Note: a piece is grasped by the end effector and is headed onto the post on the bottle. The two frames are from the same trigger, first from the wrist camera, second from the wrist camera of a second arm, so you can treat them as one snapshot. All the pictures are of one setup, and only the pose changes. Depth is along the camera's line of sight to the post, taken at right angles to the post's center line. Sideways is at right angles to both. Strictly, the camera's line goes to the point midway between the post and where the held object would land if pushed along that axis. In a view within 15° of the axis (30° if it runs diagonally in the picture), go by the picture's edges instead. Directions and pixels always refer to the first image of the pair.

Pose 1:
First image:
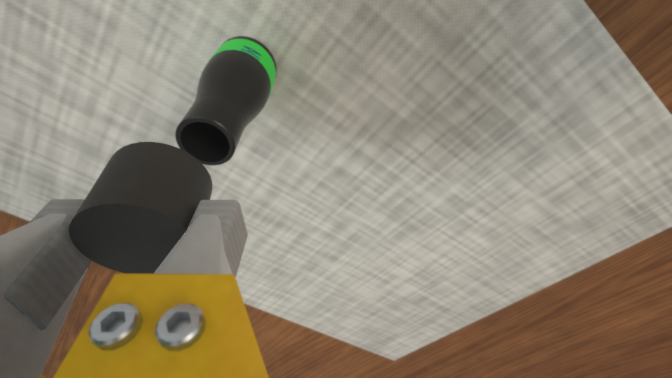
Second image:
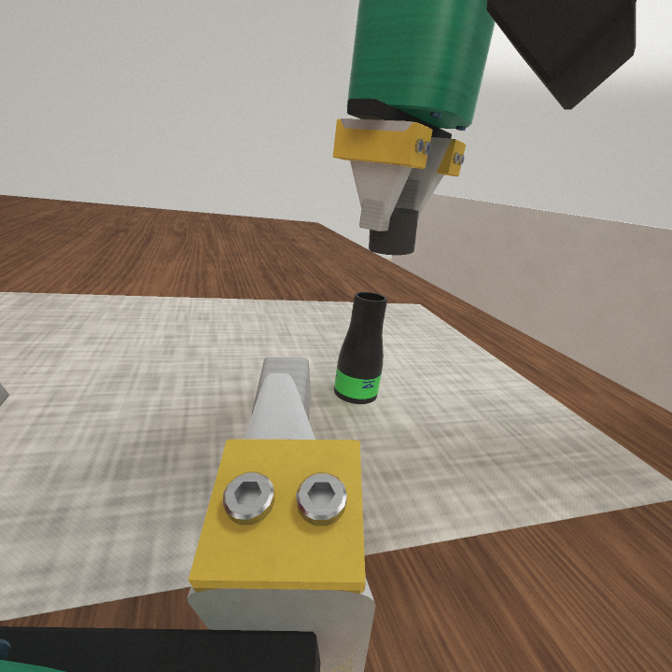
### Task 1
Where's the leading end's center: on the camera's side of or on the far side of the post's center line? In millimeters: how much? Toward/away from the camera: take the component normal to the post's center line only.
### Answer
Camera's side, 6.0 mm

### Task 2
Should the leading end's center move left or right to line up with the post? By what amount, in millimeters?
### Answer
Right, 5.1 mm

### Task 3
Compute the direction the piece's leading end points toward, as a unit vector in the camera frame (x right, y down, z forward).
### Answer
[-0.08, -0.68, 0.73]

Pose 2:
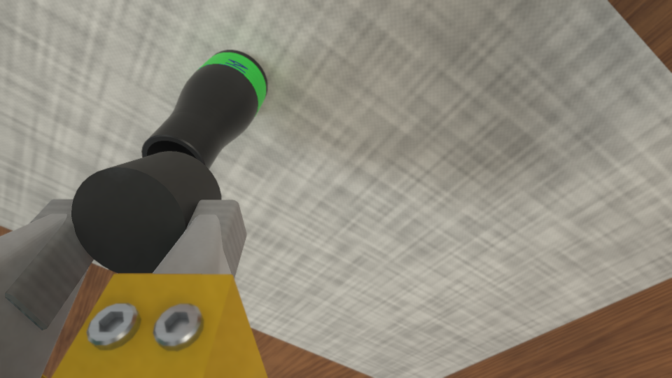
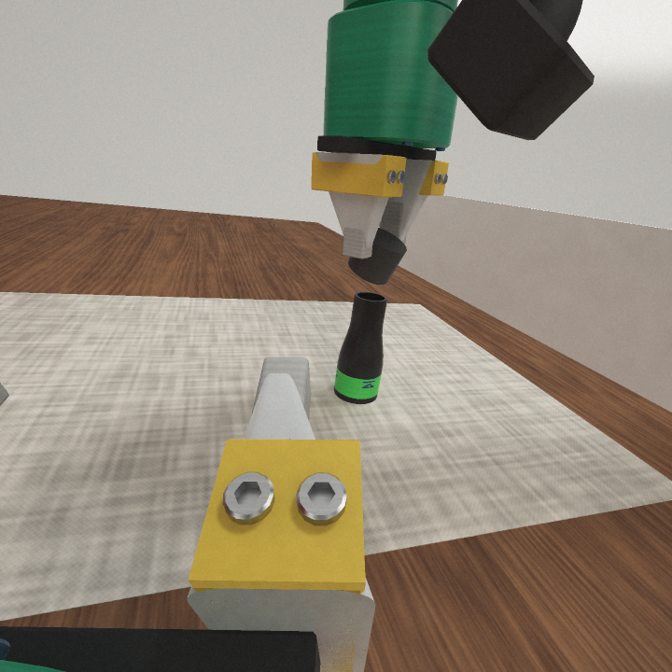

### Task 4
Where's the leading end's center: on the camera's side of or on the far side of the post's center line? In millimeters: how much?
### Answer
Camera's side, 6.2 mm

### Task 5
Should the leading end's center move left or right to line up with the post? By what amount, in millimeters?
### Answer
Left, 6.3 mm

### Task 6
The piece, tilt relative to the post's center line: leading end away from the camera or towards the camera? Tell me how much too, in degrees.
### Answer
Away, 18°

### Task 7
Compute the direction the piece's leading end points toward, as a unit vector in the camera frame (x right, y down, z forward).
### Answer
[0.05, -0.26, 0.97]

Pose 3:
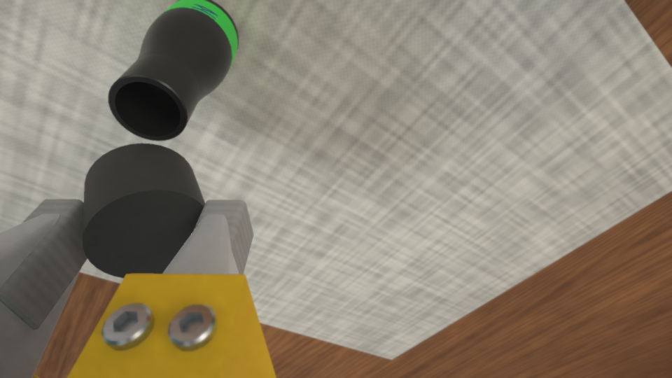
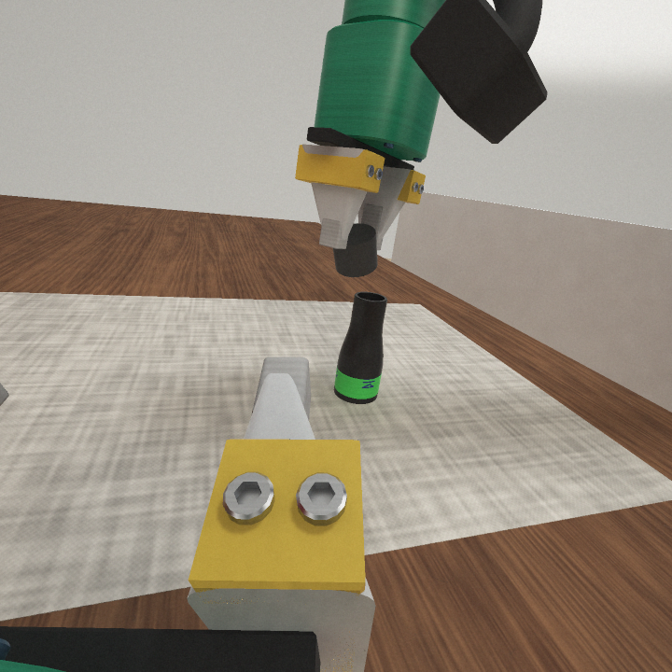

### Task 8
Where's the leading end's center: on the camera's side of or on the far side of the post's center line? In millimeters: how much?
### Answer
Far side, 11.0 mm

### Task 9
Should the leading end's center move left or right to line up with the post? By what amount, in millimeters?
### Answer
Left, 8.8 mm

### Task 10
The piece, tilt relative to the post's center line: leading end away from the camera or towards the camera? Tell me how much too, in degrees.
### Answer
Away, 18°

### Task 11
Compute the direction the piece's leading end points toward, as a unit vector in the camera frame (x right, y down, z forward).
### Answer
[-0.48, -0.55, 0.69]

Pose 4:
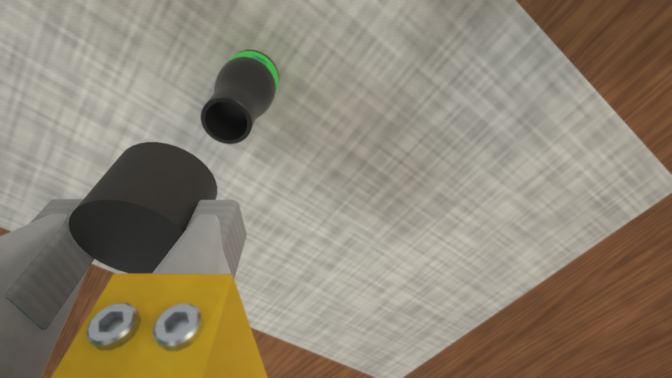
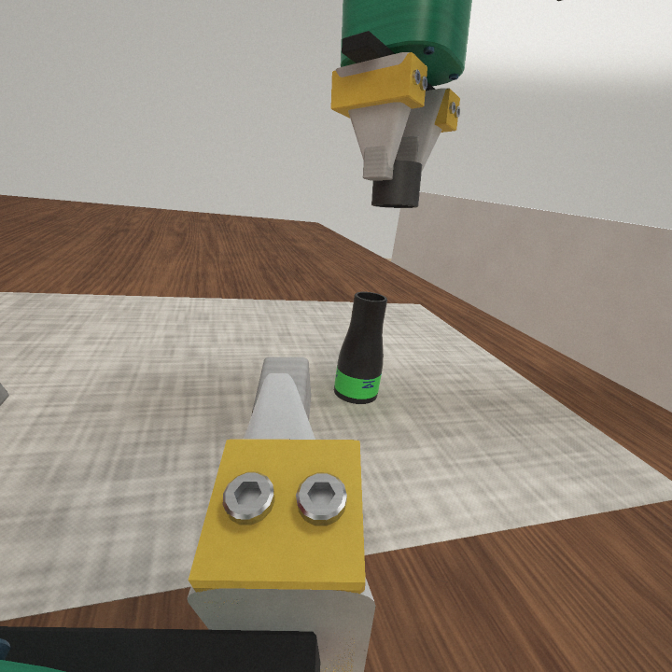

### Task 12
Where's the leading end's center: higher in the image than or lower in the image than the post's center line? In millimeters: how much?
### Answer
Higher, 4.1 mm

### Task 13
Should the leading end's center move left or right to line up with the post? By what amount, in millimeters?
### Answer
Right, 2.9 mm

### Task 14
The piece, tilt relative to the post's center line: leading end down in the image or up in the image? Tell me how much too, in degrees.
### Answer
Up, 8°

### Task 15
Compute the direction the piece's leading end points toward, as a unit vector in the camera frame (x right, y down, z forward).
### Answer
[0.02, -0.64, 0.76]

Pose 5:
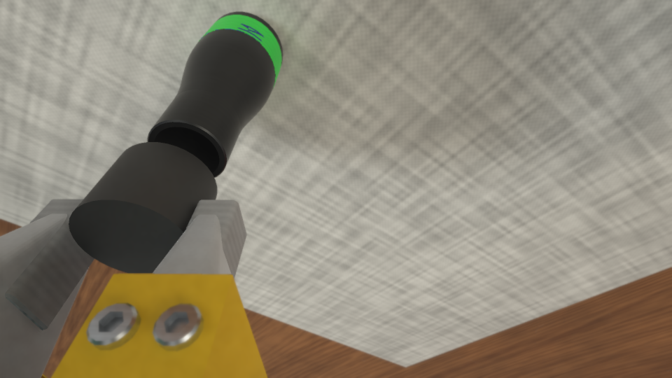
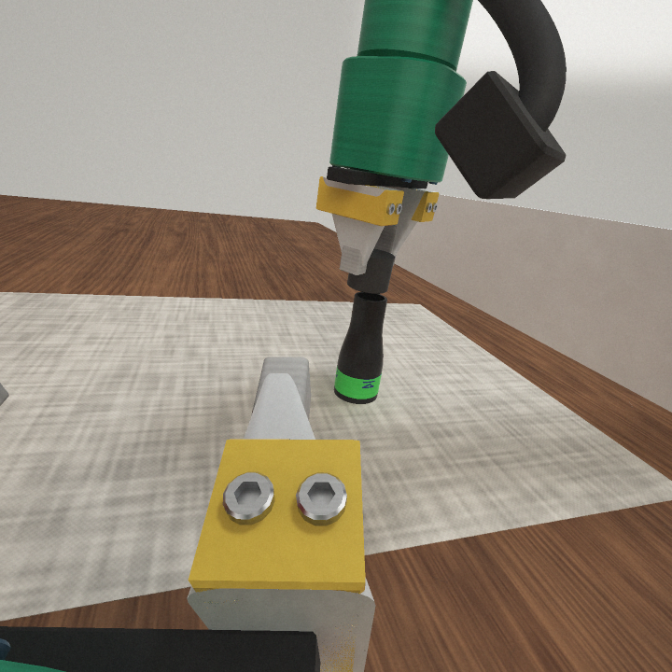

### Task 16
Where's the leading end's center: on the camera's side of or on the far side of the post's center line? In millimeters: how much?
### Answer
Far side, 9.2 mm

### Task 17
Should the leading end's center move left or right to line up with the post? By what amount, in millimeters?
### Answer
Right, 0.4 mm

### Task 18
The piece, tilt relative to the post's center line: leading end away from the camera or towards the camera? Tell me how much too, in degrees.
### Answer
Away, 3°

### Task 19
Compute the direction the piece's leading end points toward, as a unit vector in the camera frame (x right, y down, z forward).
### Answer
[0.02, -0.64, 0.76]
